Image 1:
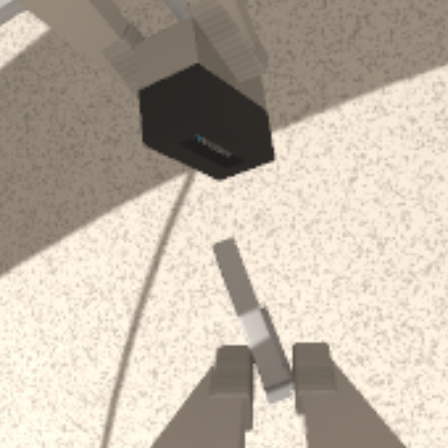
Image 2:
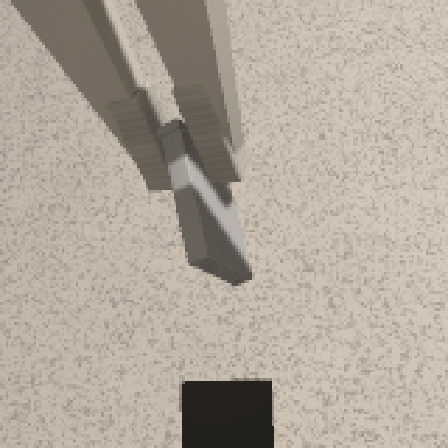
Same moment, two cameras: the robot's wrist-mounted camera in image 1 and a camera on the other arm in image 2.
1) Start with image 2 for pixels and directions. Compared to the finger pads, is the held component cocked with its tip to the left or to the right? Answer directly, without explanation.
right

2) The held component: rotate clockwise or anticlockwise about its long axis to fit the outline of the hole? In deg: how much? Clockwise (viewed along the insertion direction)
anticlockwise, 27.1 degrees

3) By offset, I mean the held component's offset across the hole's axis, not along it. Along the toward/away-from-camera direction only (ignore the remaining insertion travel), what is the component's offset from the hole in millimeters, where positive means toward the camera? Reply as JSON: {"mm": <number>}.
{"mm": 2}

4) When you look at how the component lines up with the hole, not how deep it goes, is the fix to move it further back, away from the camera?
Yes

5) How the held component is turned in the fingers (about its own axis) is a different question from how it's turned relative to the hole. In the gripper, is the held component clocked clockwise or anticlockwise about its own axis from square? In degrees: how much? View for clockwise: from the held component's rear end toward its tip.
anticlockwise, 1.2 degrees

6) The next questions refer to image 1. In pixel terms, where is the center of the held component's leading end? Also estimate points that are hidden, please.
(227, 256)

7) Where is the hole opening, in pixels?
(213, 152)

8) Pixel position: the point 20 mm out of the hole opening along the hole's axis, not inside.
(226, 240)

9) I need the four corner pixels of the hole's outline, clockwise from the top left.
(177, 143), (198, 135), (245, 161), (226, 168)

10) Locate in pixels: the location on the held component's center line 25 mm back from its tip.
(270, 370)

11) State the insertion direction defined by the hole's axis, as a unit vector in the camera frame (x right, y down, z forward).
[-0.20, -0.96, 0.20]

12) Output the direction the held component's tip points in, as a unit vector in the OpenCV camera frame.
[-0.38, -0.89, 0.24]

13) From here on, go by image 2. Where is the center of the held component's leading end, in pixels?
(222, 272)

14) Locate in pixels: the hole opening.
(228, 397)

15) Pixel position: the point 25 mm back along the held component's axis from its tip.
(197, 161)

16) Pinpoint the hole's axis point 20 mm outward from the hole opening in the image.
(225, 294)

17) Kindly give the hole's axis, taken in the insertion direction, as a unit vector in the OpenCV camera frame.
[0.05, 0.98, -0.20]

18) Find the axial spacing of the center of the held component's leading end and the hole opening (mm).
24 mm

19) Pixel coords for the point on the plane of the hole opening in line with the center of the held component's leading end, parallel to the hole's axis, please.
(224, 395)

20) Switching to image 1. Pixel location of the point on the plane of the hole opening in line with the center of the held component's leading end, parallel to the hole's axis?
(211, 149)
